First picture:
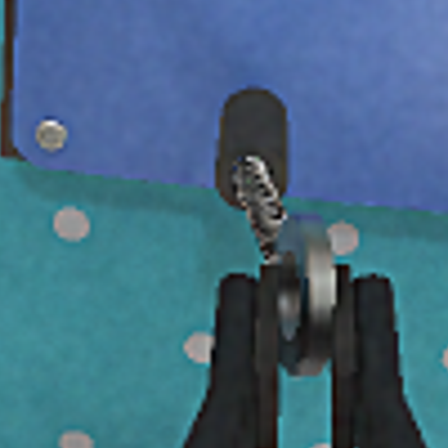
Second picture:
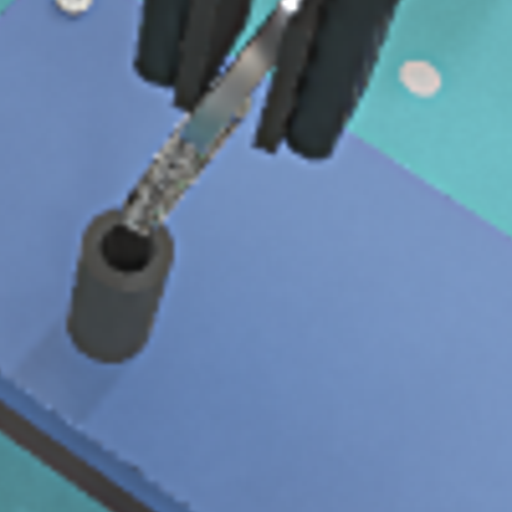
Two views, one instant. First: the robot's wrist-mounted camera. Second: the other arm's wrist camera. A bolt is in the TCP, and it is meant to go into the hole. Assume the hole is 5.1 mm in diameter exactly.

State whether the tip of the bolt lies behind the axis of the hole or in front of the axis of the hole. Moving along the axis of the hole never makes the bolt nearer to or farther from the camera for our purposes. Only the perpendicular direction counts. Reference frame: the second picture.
Behind
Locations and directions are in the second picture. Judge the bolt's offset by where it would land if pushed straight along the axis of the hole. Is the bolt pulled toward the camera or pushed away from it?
pushed
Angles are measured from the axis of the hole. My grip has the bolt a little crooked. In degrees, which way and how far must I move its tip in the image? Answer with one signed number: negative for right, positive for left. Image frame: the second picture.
-12°
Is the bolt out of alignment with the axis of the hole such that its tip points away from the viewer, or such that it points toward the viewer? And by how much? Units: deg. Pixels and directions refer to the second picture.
1 degree away
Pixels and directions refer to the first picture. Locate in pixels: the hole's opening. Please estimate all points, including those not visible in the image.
[251, 179]
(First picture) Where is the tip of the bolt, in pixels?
[248, 172]
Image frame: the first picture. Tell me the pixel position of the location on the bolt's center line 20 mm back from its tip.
[284, 256]
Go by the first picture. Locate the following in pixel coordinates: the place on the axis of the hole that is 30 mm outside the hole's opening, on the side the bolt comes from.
[244, 326]
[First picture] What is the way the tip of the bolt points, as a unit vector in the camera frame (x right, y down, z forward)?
[-0.22, -0.32, 0.92]
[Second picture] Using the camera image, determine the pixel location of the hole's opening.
[127, 248]
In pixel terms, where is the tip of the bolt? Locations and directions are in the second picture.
[141, 213]
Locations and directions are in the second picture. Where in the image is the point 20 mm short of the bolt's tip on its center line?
[218, 110]
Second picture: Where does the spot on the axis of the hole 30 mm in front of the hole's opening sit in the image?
[171, 63]
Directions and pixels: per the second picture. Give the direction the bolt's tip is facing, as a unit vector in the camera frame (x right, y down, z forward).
[-0.17, 0.41, 0.90]
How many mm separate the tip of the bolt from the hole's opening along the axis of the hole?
2.8 mm
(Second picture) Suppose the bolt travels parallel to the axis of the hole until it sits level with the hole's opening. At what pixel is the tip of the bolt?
[137, 227]
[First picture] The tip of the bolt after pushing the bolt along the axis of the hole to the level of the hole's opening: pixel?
[249, 161]
